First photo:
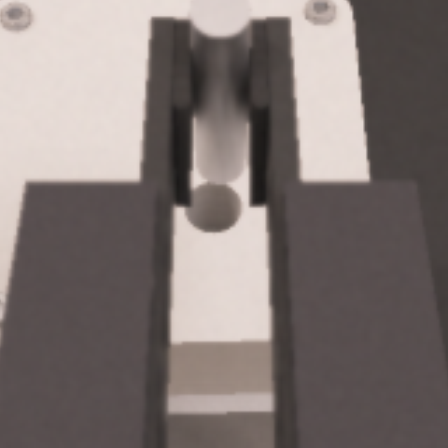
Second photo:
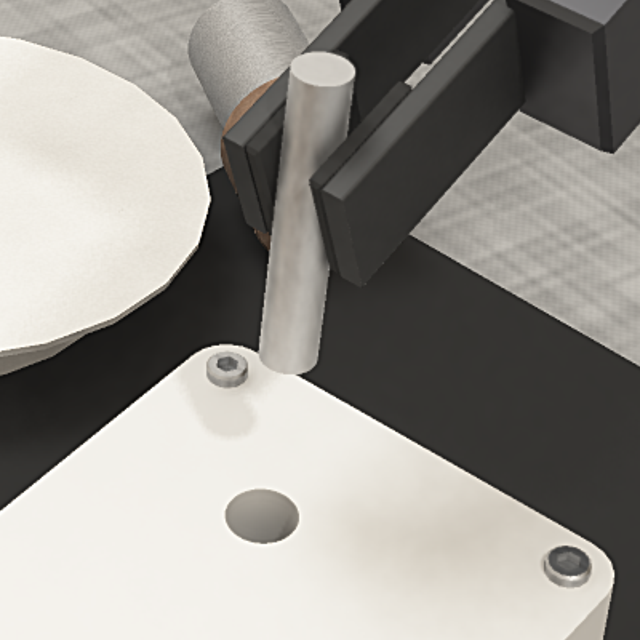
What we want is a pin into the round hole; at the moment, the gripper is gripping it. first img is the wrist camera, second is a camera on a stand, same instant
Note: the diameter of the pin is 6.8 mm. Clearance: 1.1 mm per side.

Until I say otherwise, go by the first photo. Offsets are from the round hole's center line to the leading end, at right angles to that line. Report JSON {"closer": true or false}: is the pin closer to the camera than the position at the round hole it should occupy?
{"closer": true}
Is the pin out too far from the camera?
No
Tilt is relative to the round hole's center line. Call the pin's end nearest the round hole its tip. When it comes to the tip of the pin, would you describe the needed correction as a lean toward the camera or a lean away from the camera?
Toward
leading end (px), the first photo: [220, 161]
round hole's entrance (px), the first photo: [213, 207]
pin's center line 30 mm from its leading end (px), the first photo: [220, 51]
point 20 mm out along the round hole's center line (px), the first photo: [212, 138]
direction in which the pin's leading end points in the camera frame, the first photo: [0.00, 0.46, 0.89]
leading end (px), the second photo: [287, 355]
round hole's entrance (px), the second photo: [262, 515]
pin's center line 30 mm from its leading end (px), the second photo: [314, 140]
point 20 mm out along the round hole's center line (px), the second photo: [267, 396]
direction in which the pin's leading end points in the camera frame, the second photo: [-0.04, 0.81, 0.59]
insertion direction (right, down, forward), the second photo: [0.02, 0.77, 0.64]
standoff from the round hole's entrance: 22.1 mm
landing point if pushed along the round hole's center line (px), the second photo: [281, 488]
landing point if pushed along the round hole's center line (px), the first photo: [220, 236]
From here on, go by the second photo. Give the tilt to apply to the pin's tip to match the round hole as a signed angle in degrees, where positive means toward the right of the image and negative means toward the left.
+3°
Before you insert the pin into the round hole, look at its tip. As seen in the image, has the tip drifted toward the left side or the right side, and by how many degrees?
The left side, 3 degrees
